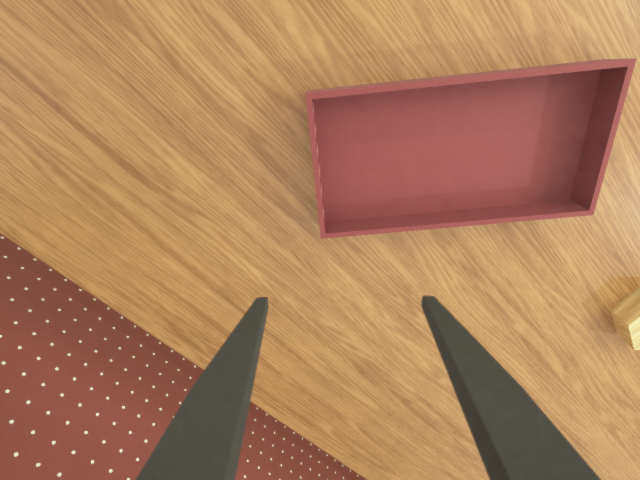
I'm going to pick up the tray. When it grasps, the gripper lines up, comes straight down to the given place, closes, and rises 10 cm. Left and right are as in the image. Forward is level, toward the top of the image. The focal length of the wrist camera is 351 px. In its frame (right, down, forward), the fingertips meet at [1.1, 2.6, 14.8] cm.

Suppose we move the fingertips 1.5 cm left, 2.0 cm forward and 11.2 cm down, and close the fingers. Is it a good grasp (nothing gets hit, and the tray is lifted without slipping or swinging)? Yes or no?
No

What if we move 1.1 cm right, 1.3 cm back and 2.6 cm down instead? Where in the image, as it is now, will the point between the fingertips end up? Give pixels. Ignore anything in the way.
[362, 291]

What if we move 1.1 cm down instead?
[343, 286]

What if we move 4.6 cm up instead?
[354, 392]

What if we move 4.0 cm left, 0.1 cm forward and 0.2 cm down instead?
[250, 297]
